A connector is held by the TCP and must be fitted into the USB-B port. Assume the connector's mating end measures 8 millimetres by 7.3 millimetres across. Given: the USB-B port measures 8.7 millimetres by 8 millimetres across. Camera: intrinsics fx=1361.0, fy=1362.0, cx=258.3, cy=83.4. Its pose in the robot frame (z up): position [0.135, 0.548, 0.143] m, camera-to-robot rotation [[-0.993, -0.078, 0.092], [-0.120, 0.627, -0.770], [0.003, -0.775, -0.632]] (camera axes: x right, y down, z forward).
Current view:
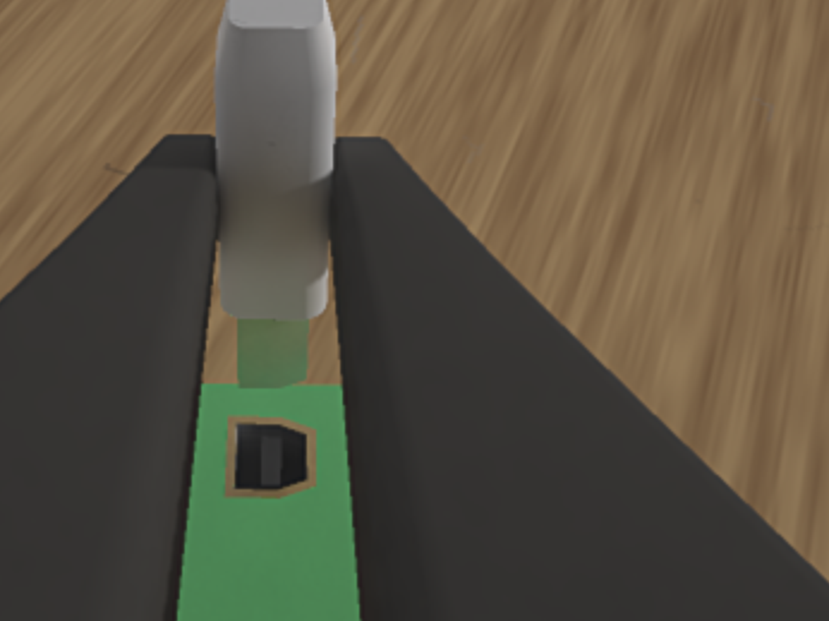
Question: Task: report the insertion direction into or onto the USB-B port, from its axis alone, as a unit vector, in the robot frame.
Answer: [0.00, 0.00, -1.00]

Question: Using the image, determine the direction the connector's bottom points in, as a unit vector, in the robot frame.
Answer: [0.00, 0.01, -1.00]

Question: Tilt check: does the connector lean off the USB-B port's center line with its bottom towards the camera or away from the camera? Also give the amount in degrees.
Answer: 1° towards

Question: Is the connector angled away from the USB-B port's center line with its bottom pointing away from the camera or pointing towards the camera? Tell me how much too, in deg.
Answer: 1° towards

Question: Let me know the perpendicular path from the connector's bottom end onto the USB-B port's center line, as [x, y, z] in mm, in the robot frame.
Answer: [-0.4, 3.8, 0.0]
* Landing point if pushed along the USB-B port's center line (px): (271, 428)

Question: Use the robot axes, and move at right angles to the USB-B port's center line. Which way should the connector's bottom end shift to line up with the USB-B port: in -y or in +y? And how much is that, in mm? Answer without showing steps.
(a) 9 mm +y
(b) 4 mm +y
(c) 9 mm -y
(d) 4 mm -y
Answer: b
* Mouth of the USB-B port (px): (271, 456)
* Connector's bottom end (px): (272, 360)
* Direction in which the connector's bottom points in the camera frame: [0.00, 0.78, 0.62]

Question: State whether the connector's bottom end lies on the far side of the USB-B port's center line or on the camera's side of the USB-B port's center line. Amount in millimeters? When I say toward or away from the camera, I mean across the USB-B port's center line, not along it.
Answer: 4 mm to the far side

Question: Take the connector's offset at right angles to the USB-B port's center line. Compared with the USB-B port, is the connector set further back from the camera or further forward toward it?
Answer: Further back
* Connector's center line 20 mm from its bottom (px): (274, 227)
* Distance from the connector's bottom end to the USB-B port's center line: 4 mm
